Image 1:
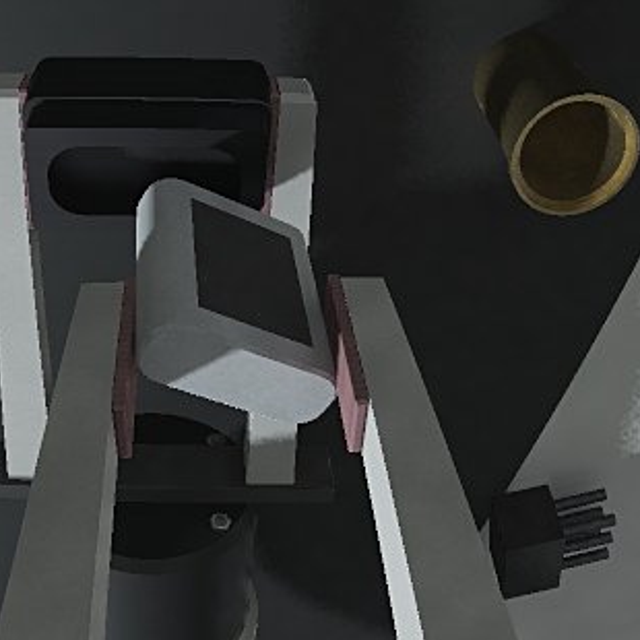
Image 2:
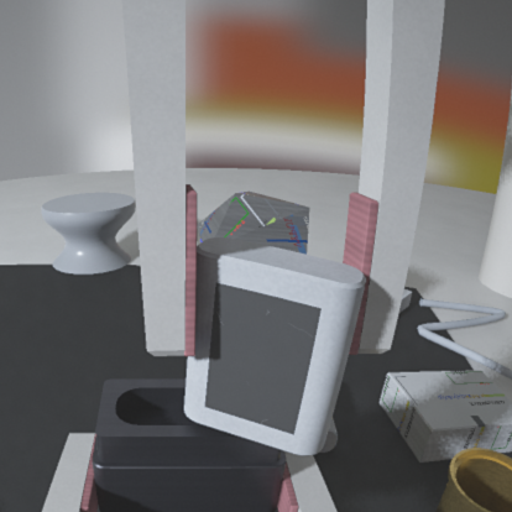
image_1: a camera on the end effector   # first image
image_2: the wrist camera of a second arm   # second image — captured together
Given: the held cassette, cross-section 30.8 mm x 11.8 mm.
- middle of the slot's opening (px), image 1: [144, 182]
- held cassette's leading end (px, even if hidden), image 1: [222, 226]
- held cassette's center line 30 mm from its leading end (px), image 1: [236, 345]
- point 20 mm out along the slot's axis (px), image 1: [138, 256]
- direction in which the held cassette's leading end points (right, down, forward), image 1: [-0.07, -0.66, 0.75]
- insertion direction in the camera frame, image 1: [-0.03, -0.67, 0.74]
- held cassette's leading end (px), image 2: [254, 424]
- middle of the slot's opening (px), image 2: [189, 405]
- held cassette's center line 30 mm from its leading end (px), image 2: [275, 293]
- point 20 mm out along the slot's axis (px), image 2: [191, 326]
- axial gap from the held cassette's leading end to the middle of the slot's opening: 1 mm
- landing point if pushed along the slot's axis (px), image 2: [253, 428]
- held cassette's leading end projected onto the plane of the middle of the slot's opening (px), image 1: [222, 222]
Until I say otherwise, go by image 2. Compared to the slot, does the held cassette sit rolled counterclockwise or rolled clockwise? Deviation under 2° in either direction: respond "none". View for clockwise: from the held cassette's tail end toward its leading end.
clockwise
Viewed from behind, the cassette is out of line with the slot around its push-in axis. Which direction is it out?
Clockwise
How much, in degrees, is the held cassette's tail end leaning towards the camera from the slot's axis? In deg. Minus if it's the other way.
-1
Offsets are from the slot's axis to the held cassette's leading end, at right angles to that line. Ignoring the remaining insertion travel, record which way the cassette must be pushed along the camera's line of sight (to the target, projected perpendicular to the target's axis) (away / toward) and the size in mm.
Away, 6 mm
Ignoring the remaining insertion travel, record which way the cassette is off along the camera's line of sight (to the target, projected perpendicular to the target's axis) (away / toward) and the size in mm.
Toward, 6 mm
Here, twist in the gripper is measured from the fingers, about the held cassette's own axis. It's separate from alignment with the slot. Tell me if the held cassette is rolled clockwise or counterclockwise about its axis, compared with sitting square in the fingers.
clockwise
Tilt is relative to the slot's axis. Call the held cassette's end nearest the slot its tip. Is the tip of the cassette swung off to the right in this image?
No.
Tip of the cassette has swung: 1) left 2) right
1
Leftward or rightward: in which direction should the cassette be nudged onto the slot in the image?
Leftward
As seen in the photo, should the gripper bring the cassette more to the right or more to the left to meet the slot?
It should bring it more to the left.
